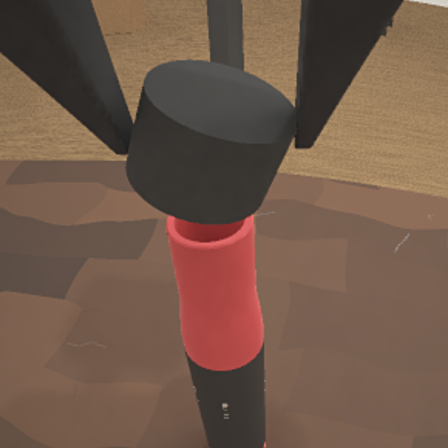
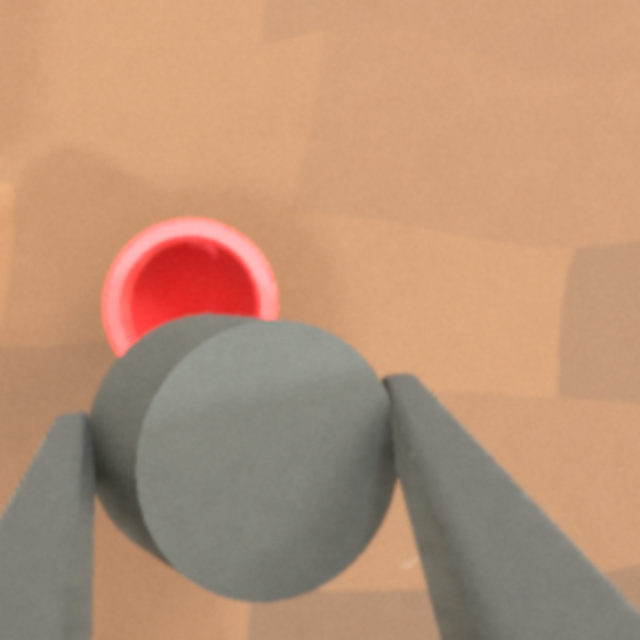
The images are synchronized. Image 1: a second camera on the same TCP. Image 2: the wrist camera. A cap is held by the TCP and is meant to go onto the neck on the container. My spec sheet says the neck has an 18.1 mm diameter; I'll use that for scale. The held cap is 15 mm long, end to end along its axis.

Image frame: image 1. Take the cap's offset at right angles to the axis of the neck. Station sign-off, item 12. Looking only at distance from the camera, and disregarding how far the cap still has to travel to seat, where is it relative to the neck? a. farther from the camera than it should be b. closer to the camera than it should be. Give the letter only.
b
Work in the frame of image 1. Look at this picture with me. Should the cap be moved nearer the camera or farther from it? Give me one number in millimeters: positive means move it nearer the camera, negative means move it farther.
-12 mm
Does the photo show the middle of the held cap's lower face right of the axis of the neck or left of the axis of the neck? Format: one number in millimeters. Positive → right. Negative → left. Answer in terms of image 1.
-1
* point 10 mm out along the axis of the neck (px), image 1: (204, 178)
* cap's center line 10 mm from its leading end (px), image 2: (248, 455)
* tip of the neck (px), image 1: (209, 219)
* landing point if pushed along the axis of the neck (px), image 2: (208, 420)
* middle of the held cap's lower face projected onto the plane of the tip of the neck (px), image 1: (206, 258)
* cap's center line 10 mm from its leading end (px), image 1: (213, 125)
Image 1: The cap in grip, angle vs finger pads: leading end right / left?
left
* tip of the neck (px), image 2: (189, 307)
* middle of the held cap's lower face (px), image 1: (196, 175)
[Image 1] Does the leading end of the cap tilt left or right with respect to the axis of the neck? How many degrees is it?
20° left
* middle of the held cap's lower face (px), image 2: (207, 440)
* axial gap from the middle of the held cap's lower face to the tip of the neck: 18 mm
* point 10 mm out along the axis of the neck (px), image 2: (187, 309)
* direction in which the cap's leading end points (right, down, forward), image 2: [-0.32, -0.19, 0.93]
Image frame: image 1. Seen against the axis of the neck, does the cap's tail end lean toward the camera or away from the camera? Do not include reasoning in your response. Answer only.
toward
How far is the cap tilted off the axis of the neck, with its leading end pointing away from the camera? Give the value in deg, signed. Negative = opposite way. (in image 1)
7
